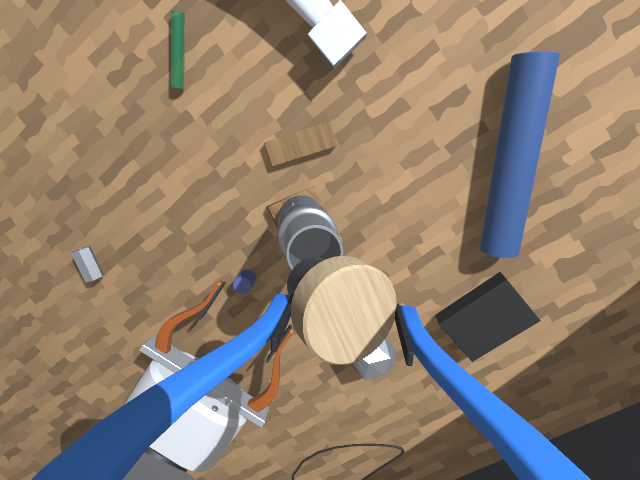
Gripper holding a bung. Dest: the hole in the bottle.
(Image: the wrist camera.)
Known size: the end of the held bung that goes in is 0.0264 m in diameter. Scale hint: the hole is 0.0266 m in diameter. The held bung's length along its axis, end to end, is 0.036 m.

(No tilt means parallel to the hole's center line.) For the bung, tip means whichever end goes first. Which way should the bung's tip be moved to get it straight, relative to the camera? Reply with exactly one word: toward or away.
away
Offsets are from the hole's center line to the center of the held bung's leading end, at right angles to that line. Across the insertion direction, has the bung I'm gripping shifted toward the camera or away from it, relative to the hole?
It has shifted away from the camera.
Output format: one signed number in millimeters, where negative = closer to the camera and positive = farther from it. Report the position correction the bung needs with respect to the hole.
-3
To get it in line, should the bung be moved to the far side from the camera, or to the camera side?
To the camera side, 3 mm.
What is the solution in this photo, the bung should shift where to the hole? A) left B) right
B
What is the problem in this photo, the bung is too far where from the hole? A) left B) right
A
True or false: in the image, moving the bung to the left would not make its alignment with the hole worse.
False
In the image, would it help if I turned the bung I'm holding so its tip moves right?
Yes
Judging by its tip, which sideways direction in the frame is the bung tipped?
Left
